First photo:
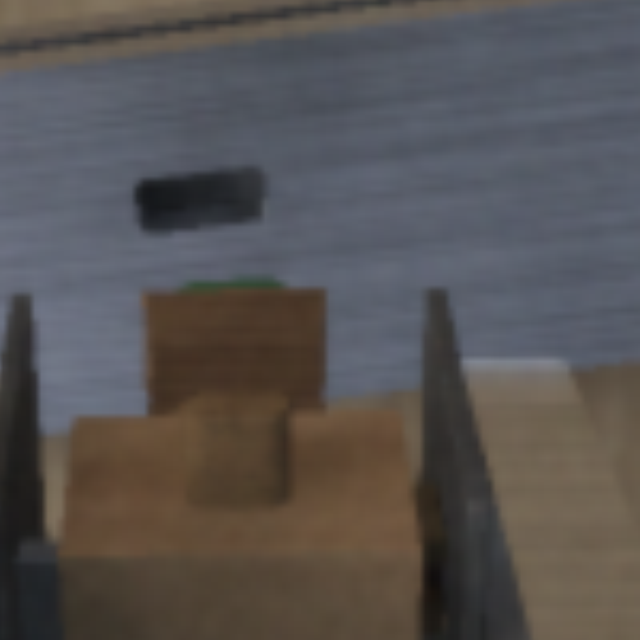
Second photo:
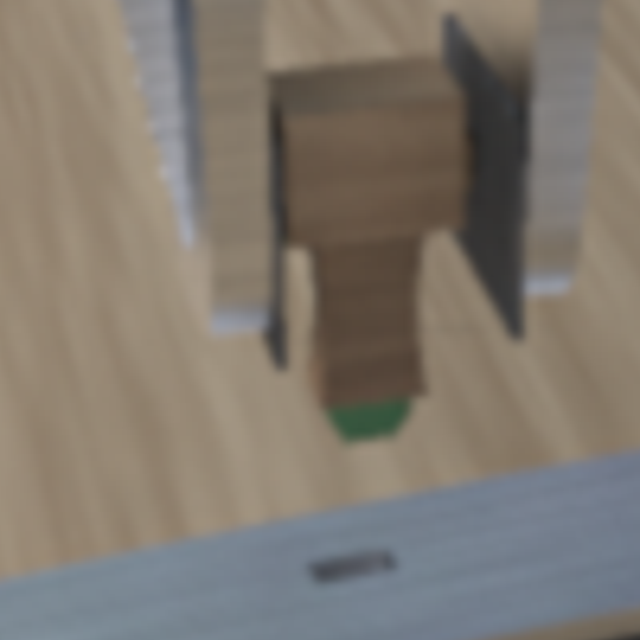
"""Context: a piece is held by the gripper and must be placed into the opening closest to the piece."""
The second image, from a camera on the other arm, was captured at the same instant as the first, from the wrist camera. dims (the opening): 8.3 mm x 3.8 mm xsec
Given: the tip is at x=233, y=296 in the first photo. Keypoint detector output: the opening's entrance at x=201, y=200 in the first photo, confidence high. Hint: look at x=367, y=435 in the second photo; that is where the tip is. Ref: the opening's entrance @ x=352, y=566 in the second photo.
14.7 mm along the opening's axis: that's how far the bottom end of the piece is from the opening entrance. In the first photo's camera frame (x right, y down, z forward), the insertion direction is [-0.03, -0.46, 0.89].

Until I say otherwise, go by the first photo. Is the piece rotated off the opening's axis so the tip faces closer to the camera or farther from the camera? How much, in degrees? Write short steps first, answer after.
Tip at x=233, y=296
30 mm back along its center line: x=240, y=575
If it were straight, that would be at x=247, y=574
The difference has a component of 0.6 px farther from the camera
At about 18.27 px/mm, that's 0.6 / 18.27 = 0.0 mm
Its tail end leans asin(0.0 / 30) = 0° that way
Answer: 0 degrees
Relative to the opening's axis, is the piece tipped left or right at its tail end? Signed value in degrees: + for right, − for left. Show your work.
Tip at x=233, y=296
30 mm back along its center line: x=240, y=575
If it were straight, that would be at x=247, y=574
The difference has a component of 7.7 px left
At about 21.52 px/mm, that's 7.7 / 21.52 = 0.4 mm
Its tail end leans asin(0.4 / 30) = 1° that way, so its tip points right
Answer: -1
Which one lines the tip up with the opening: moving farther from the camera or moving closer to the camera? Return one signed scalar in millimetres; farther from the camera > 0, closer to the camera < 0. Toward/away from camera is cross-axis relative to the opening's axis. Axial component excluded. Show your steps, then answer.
The first photo: tip at x=233, y=296, opening at x=201, y=200
The second photo: tip at x=367, y=435, opening at x=352, y=566
Let g be the gap along the axis, d the offset away from the first photo's camera, and s the offset to the right in the first photo
s ≈ 1.7 mm
In the first photo it looks 5.6 mm out along the axis: 0.39 g + 0.92 d - 0.01 s = 5.6
In the second photo it looks 12.4 mm out along the axis: 0.82 g - 0.56 d + 0.14 s = 12.4
Solving: g = 14.7 mm, d = -0.1 mm
Answer: 0.1
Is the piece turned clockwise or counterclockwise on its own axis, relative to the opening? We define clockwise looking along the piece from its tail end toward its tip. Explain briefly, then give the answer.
Across its tip, its midline runs from x=189, y=297 to x=277, y=295
Matched to the opening, that would run from x=189, y=301 to x=277, y=291
So it's rolled about 6° clockwise
Answer: Clockwise
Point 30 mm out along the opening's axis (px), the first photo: x=207, y=428
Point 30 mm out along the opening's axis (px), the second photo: x=349, y=296
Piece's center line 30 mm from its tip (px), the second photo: x=362, y=148
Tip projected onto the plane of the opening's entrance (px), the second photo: x=368, y=562
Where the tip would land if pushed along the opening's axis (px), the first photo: x=228, y=196
